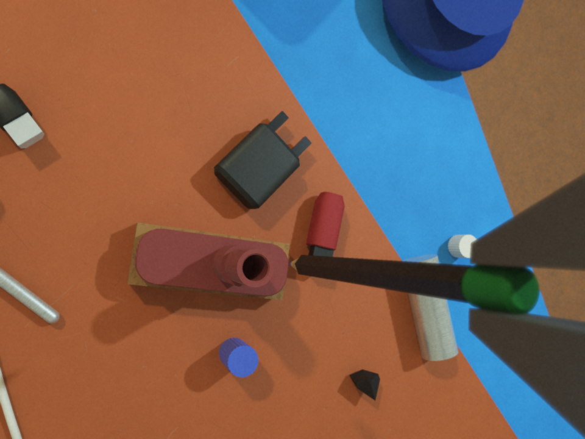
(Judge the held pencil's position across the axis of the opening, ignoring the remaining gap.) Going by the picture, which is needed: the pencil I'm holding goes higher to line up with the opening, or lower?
lower
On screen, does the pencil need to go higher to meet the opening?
No
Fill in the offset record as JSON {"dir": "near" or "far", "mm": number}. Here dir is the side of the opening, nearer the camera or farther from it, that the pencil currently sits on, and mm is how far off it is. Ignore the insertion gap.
{"dir": "far", "mm": 1}
